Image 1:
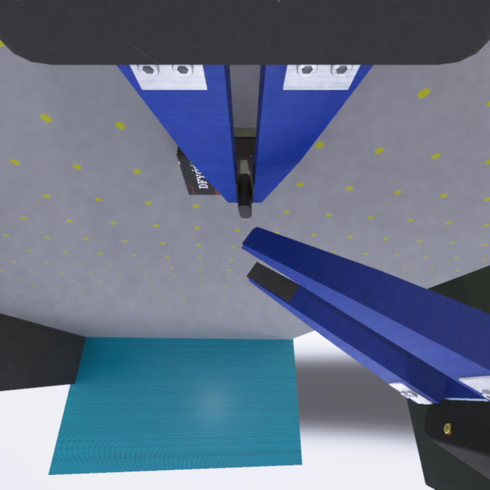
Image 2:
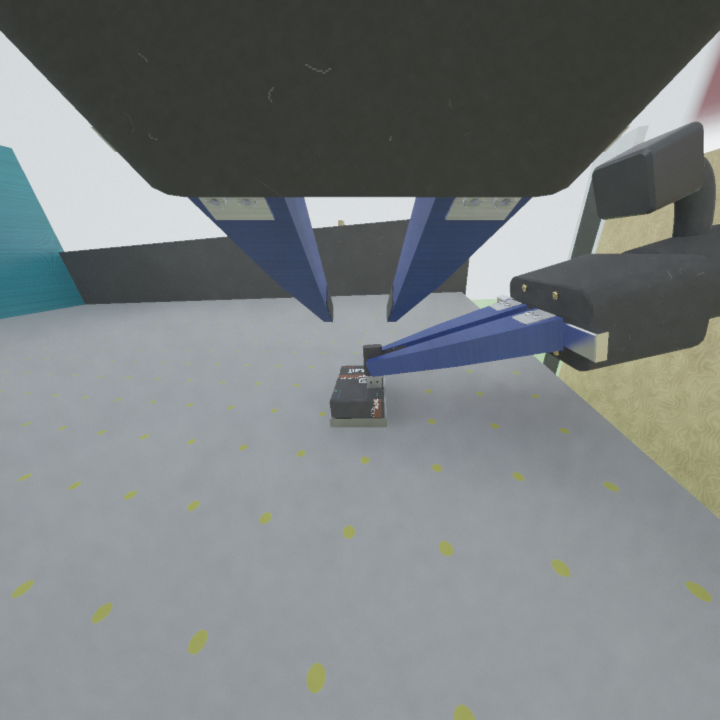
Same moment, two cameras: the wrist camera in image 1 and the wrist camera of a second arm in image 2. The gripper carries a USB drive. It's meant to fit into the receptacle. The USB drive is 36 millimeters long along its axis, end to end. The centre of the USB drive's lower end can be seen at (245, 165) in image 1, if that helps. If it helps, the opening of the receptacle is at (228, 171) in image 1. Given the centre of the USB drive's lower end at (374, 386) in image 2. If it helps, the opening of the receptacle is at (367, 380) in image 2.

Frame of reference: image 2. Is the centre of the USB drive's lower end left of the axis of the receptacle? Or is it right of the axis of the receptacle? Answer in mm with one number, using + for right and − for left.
5
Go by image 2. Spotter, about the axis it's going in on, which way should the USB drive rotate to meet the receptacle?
Clockwise
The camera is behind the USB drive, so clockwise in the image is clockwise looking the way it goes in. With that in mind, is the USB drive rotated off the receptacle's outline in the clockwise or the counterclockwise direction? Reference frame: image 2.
It's rotated off in the counterclockwise direction.
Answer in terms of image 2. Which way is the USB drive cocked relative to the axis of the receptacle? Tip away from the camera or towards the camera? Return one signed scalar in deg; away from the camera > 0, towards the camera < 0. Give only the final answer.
0
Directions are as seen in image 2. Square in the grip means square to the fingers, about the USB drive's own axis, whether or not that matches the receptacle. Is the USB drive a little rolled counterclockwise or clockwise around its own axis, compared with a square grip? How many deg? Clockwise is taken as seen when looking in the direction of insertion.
Counterclockwise, 8°
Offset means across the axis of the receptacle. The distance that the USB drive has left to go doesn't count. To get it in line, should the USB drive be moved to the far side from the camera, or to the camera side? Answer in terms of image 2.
To the far side from the camera, 12 mm.
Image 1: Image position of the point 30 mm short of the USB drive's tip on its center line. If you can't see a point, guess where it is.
(245, 203)
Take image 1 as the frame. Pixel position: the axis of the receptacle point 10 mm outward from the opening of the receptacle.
(228, 183)
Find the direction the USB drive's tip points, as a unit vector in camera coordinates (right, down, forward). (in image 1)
[0.00, -0.91, 0.42]
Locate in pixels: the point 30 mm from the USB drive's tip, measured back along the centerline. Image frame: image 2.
(372, 353)
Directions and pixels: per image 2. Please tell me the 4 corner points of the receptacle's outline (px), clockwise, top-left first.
(360, 379), (374, 379), (374, 381), (360, 382)
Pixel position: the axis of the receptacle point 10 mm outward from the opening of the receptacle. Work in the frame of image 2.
(366, 370)
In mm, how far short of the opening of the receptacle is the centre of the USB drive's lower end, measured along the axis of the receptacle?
0 mm
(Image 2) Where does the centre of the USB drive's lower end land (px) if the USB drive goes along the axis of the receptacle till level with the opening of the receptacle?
(374, 386)
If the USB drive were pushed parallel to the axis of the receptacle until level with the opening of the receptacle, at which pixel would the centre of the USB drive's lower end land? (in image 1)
(245, 165)
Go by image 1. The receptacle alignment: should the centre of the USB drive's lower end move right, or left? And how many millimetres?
Left, 11 mm
